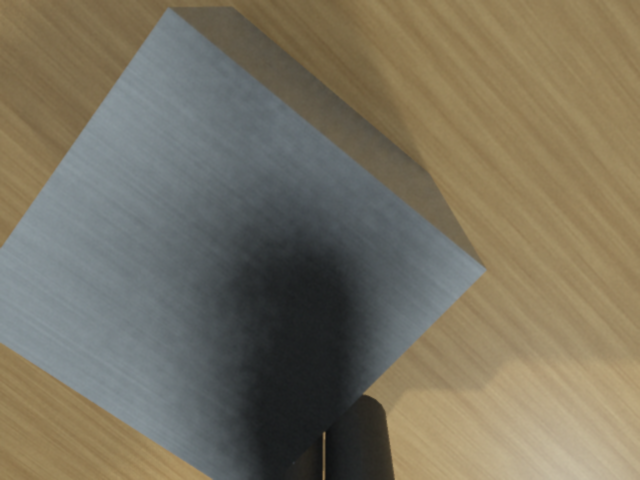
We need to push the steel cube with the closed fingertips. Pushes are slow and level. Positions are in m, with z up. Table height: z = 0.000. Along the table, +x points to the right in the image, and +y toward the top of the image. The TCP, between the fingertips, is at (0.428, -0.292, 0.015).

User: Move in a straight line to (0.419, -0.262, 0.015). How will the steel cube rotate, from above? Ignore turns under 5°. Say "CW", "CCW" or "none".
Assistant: CW

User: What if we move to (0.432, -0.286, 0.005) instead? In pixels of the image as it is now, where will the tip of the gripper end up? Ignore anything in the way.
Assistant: (345, 386)
